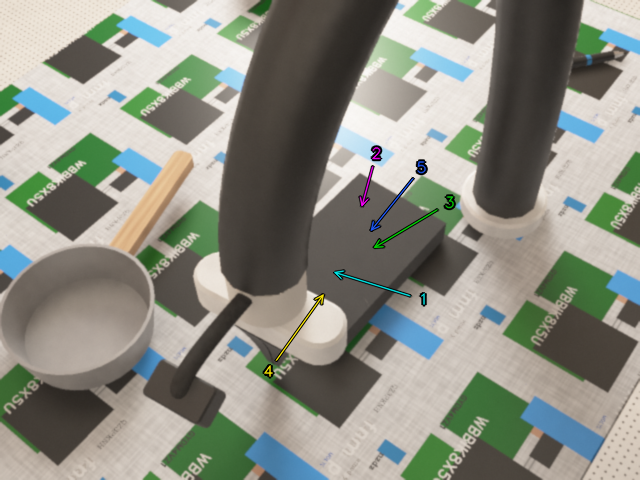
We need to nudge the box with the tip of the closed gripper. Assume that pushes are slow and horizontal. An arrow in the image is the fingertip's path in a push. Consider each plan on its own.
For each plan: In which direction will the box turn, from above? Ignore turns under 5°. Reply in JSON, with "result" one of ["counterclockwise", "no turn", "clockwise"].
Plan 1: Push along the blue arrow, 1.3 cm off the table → {"result": "no turn"}
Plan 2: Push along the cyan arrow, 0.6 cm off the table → {"result": "clockwise"}
